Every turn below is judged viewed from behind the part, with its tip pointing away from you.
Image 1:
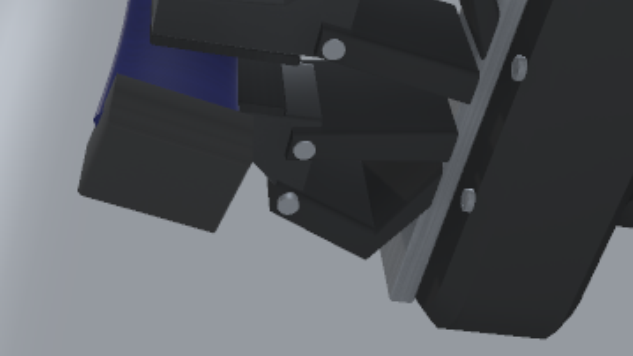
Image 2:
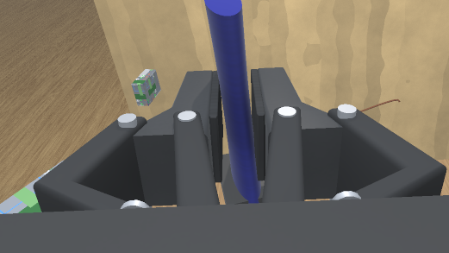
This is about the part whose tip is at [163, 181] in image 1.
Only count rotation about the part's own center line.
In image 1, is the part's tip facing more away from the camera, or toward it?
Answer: Toward

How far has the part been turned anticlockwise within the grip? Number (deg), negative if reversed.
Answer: 10
